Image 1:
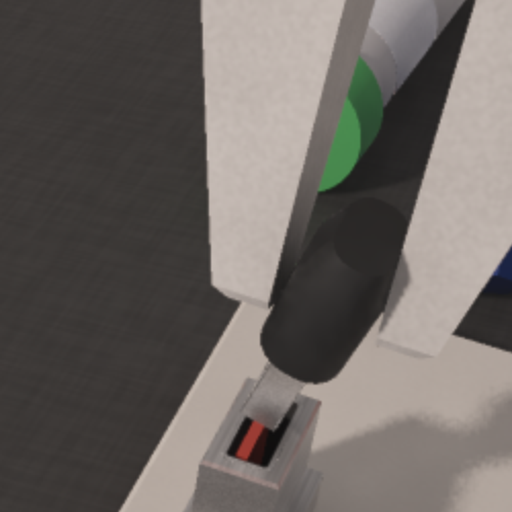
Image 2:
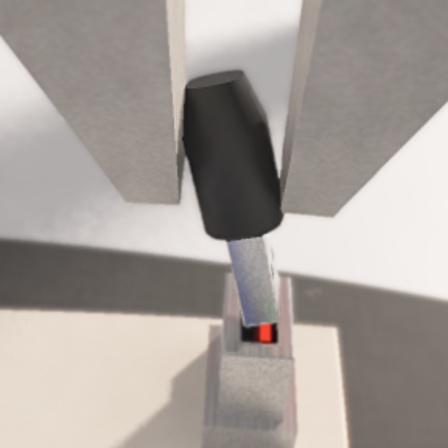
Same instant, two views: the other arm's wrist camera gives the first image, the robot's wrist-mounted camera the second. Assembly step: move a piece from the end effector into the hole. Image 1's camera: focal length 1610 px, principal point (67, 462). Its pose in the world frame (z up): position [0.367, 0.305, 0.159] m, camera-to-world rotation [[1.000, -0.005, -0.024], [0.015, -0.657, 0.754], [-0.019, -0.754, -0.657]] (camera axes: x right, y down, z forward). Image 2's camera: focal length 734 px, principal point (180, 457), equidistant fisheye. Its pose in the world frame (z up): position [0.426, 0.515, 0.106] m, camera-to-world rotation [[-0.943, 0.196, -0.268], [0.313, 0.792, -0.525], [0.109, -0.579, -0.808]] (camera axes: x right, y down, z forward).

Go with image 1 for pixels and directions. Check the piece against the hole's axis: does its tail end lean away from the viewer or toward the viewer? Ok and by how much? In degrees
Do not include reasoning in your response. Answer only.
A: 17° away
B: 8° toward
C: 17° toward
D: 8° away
C

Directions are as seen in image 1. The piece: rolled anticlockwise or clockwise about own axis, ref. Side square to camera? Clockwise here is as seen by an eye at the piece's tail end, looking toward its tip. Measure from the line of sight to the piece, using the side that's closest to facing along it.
Anticlockwise

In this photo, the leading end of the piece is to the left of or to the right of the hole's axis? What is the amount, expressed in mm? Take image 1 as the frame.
Right, 0.5 mm

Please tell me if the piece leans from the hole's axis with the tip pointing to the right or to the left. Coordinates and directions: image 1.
Left

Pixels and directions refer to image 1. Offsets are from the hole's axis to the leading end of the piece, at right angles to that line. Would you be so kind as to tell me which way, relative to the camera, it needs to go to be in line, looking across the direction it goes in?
Toward the camera

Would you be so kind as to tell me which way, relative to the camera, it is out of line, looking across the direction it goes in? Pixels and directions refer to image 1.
Away from the camera
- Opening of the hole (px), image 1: (262, 429)
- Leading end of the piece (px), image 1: (276, 384)
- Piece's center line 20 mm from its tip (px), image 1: (336, 291)
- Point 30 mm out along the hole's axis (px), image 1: (306, 215)
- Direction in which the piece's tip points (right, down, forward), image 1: [-0.20, 0.45, 0.87]
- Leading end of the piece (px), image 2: (262, 303)
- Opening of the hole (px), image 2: (259, 311)
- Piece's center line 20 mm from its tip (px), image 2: (232, 159)
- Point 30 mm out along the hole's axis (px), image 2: (281, 119)
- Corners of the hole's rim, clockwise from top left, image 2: (240, 281), (276, 283), (278, 345), (239, 342)
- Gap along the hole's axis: 4.4 mm
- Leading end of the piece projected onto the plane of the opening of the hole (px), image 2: (259, 327)
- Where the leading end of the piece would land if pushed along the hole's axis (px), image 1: (270, 413)
